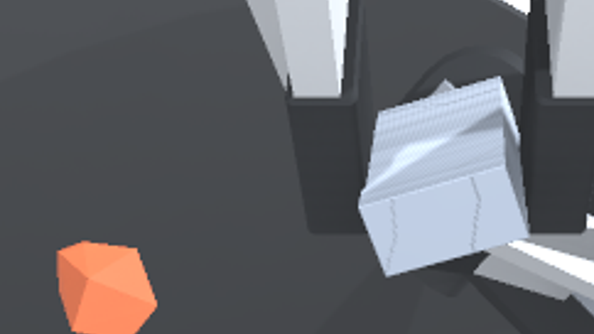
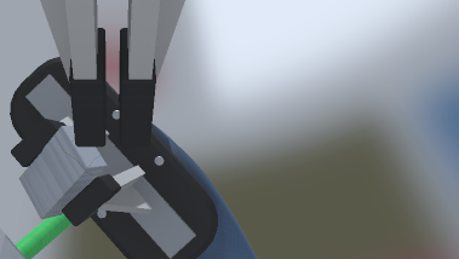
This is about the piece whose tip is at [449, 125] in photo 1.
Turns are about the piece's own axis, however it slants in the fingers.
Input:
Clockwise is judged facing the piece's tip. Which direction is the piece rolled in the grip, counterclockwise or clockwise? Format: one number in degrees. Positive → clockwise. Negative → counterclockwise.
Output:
18.1
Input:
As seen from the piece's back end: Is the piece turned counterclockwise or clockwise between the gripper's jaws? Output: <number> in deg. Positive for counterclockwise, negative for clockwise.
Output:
18.1
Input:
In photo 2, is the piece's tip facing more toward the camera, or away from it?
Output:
toward
